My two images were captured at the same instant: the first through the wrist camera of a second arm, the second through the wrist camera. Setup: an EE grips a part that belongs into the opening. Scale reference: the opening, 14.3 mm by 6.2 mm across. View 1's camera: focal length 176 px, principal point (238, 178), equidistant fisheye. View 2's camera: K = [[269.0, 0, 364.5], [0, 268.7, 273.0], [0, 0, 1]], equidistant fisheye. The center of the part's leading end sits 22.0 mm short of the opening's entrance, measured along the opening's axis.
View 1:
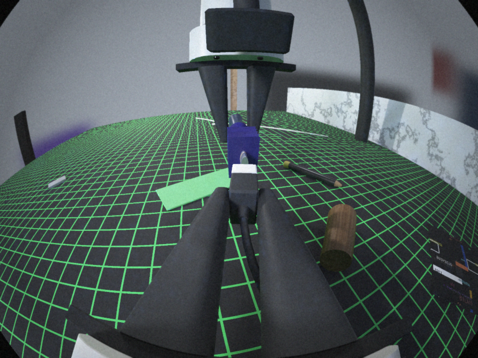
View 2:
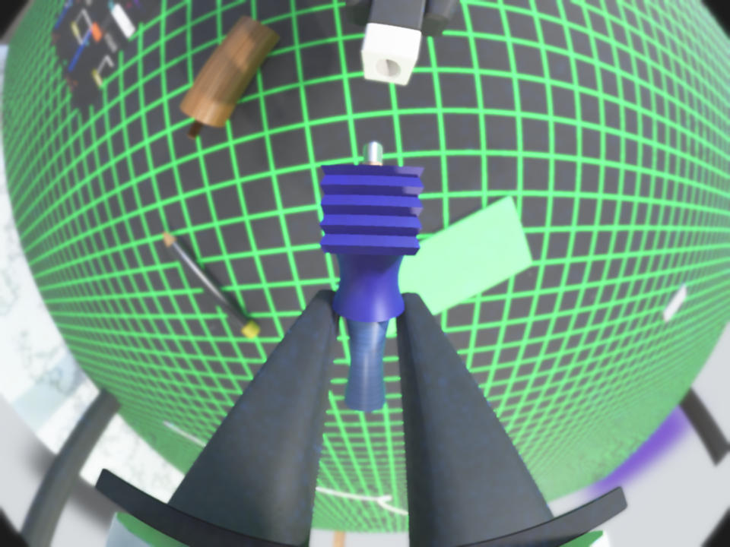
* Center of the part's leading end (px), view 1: (244, 164)
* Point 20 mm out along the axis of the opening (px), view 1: (244, 163)
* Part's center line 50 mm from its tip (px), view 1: (237, 132)
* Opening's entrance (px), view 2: (386, 70)
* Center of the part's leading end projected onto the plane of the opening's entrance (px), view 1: (244, 183)
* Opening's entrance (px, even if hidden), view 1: (244, 180)
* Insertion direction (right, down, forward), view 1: [-0.04, 0.54, -0.84]
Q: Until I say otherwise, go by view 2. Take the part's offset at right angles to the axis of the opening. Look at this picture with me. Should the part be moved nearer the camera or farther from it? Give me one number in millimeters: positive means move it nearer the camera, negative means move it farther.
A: +1.9 mm
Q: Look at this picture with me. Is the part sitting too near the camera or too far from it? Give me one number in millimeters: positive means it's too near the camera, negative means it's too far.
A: -1.9 mm
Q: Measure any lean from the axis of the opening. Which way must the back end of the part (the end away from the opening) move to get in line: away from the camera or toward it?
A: Away from the camera
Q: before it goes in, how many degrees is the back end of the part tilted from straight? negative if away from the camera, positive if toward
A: +7.9°
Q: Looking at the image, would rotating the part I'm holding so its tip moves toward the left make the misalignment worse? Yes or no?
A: Yes
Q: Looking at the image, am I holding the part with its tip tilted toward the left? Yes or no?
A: Yes
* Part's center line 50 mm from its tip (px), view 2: (367, 326)
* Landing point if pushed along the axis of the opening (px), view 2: (386, 72)
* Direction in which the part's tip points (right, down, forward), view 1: [0.10, 0.64, -0.76]
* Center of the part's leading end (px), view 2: (372, 147)
